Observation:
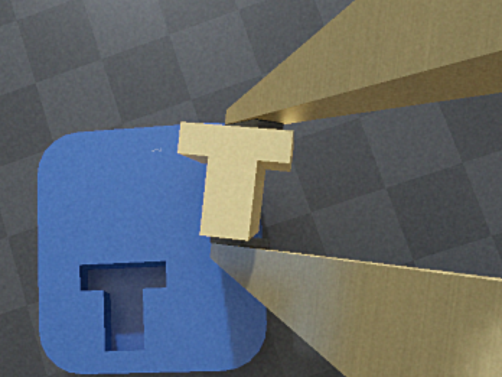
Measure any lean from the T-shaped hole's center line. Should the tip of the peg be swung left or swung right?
It should be swung left.
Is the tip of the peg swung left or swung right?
It's swung right.
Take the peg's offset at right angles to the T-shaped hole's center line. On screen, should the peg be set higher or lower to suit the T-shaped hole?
lower
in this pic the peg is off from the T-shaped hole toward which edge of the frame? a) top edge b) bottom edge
a
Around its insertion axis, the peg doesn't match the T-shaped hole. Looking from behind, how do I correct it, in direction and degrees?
Counter-clockwise by 9°
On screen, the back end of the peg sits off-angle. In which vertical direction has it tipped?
Down
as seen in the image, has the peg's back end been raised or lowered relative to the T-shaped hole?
it's been lowered.
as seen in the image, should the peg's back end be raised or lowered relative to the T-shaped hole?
it should be raised.
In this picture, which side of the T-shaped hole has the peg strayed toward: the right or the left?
It has strayed toward the right.
